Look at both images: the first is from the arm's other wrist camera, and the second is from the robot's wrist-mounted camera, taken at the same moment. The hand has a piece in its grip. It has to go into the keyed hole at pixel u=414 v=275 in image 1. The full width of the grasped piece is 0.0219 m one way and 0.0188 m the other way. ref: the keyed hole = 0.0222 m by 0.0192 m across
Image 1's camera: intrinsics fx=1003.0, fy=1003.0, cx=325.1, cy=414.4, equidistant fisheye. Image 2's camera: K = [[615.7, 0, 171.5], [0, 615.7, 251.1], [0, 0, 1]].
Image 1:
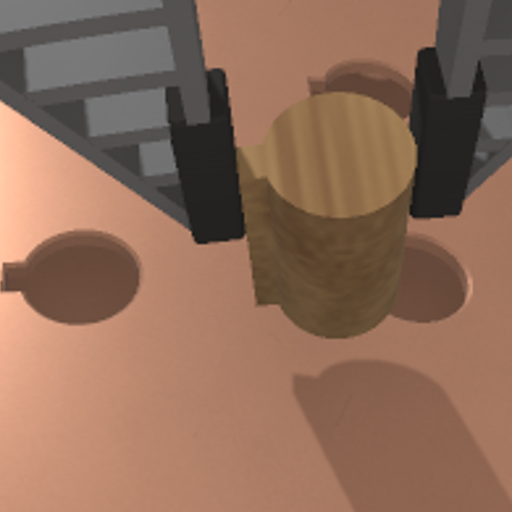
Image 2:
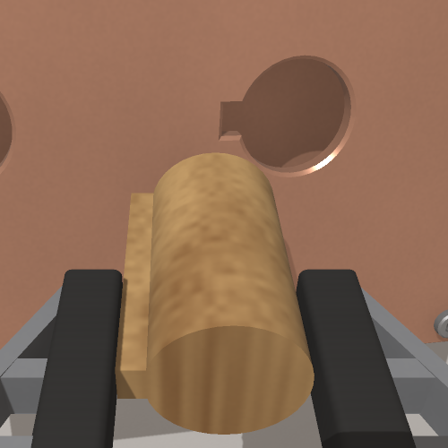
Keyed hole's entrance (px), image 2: [297, 119]
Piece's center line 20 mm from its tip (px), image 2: [220, 295]
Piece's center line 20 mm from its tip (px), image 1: [338, 213]
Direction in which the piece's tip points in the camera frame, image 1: [0.00, 0.34, 0.94]
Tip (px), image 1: [336, 282]
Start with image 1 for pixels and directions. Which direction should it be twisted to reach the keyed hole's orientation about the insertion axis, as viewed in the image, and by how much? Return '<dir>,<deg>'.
clockwise,2
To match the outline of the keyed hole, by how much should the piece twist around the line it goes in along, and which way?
Clockwise, 2°.
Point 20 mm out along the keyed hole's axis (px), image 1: [441, 192]
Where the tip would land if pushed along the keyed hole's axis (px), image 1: [326, 323]
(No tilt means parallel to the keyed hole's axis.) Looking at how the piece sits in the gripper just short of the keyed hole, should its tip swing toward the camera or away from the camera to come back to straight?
Its tip should swing 14° toward the camera.
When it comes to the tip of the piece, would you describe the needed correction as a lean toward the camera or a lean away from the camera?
Toward
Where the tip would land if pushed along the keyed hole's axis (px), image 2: [198, 182]
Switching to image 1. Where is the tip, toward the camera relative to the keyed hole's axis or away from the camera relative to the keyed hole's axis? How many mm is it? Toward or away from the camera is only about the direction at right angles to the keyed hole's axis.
Toward, 15.3 mm
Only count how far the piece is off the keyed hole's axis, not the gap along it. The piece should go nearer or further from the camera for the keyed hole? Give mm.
Further, 15.3 mm.
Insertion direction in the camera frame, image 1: [-0.14, 0.54, 0.83]
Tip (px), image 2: [212, 206]
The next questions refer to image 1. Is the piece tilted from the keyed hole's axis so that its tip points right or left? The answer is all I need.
Right
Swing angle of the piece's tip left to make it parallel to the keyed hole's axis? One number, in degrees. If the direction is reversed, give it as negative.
5
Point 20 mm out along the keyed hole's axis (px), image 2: [348, 159]
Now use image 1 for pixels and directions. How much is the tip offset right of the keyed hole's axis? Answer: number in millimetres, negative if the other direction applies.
-11.7
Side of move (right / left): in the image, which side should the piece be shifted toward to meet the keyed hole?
Right
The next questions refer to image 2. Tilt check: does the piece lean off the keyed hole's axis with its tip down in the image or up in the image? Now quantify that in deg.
Up, 12 degrees
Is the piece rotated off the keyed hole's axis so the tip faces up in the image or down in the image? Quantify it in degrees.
Up, 12 degrees
